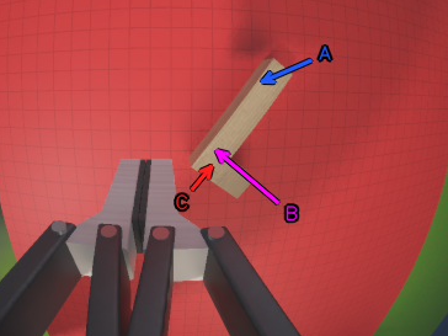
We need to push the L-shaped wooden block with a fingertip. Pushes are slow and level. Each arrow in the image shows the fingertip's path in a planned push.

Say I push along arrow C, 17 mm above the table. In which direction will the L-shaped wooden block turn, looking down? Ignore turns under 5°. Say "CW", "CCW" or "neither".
neither
